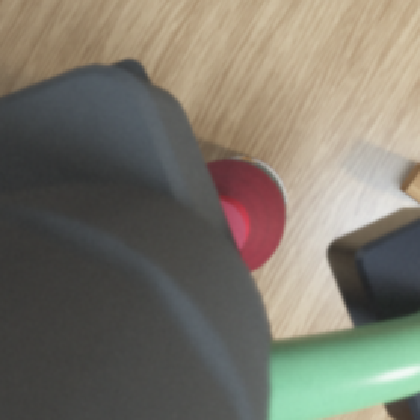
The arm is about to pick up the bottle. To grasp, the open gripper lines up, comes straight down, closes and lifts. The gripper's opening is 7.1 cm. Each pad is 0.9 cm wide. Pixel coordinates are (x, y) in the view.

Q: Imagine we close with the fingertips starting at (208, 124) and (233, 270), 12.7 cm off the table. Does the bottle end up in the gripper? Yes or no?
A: Yes
